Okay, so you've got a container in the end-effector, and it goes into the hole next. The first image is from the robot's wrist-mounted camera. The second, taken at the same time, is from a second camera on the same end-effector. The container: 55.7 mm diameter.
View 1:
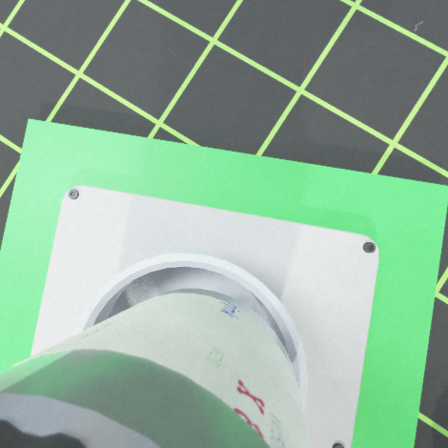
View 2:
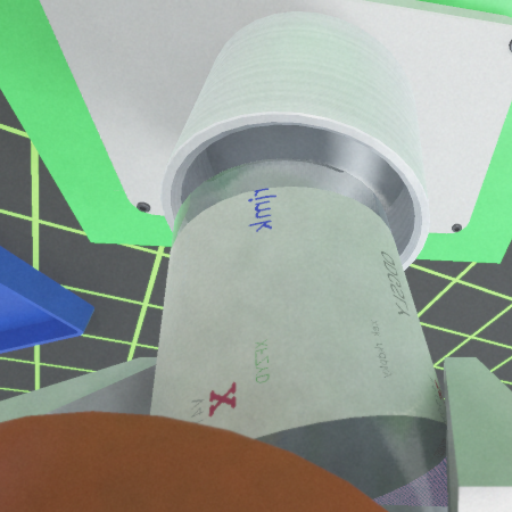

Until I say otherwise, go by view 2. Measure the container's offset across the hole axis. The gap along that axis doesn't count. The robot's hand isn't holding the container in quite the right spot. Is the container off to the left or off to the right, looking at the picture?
It's off to the left.
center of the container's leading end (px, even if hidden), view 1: [196, 384]
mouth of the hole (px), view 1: [184, 373]
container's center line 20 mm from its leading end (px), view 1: [180, 415]
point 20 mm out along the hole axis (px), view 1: [182, 402]
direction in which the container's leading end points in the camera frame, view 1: [0.27, 0.08, 0.96]
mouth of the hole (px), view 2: [304, 227]
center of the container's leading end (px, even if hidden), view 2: [288, 237]
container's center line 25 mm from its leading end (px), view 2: [296, 309]
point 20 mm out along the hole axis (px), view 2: [296, 282]
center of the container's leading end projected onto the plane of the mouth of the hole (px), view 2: [290, 225]
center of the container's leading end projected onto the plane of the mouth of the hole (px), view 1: [196, 378]
